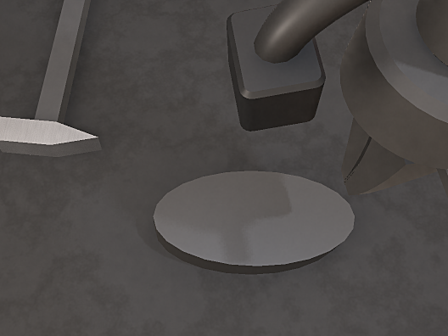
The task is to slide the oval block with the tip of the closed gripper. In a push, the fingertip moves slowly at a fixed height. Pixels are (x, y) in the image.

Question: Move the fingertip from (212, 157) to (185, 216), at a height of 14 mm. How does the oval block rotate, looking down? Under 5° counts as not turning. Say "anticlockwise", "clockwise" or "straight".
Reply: anticlockwise

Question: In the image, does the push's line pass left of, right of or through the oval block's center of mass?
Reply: Left of it

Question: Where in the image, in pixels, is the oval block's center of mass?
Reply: (251, 222)

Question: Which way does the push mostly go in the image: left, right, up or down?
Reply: down
